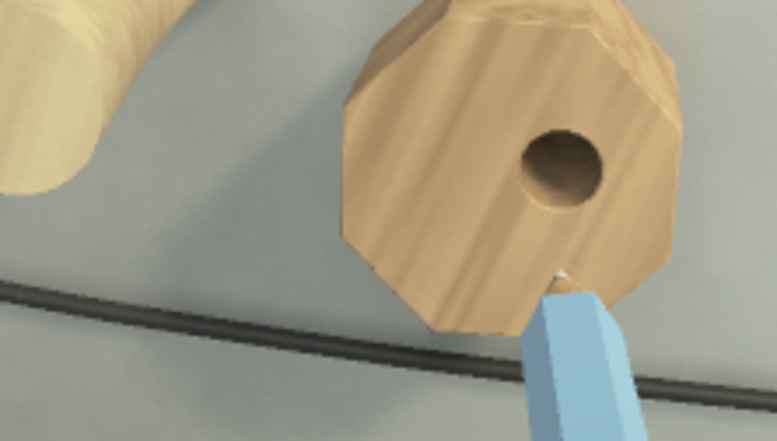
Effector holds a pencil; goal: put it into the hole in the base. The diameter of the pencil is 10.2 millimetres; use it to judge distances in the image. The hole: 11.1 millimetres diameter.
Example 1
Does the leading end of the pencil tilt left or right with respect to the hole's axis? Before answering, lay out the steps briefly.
Leading end at (560, 275)
30 mm back along its center line: (582, 401)
If it were straight, that would be at (550, 402)
The difference has a component of 32.1 px right
At about 10.79 px/mm, that's 32.1 / 10.79 = 3.0 mm
Its tail end leans asin(3.0 / 30) = 6° that way, so its leading end points left
=> Left
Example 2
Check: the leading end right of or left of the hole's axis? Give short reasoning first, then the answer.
Leading end at (560, 275), hole at (560, 170)
Gap along the axis ≈ 41.4 mm
Pushed straight in, it lands at (569, 152)
Its miss has a component of 7.6 px right
Scale that way ≈ 7.52 px/mm
Offset = 7.6 / 7.52 = 1.0 mm
=> Right
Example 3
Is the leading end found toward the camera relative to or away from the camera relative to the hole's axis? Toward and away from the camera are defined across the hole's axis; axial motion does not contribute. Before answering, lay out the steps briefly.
Leading end at (560, 275), hole at (560, 170)
Gap along the axis ≈ 41.4 mm
Pushed straight in, it lands at (569, 152)
Its miss has a component of 19.0 px toward the camera
Scale that way ≈ 7.1 px/mm
Offset = 19.0 / 7.1 = 2.7 mm
=> Toward
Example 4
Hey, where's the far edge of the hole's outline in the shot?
(557, 209)
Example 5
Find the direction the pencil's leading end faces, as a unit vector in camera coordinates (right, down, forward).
[-0.09, -0.33, 0.94]
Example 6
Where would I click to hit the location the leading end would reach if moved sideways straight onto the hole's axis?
(548, 296)
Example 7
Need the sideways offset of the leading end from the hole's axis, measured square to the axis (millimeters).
2.9
